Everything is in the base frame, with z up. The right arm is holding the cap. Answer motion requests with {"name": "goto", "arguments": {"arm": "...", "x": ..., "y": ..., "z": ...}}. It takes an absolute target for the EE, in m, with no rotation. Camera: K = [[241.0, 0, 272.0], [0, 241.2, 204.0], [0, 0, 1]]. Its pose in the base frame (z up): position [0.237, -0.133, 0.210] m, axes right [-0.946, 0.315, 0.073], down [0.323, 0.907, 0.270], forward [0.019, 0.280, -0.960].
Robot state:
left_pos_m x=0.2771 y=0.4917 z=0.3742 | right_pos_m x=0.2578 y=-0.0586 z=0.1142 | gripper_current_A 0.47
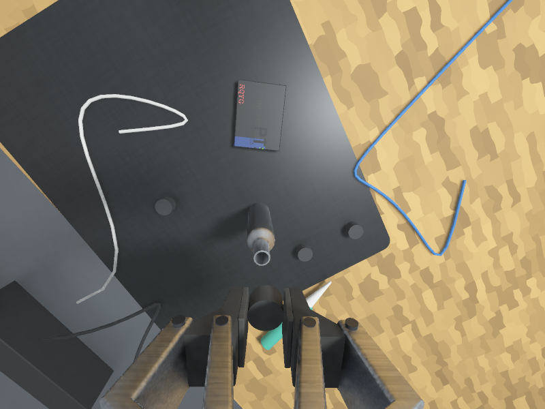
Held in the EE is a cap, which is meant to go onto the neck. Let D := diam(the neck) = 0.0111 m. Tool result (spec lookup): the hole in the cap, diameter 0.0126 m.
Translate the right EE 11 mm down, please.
{"name": "goto", "arguments": {"arm": "right", "x": 0.2578, "y": -0.0586, "z": 0.1032}}

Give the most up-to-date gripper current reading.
0.47 A
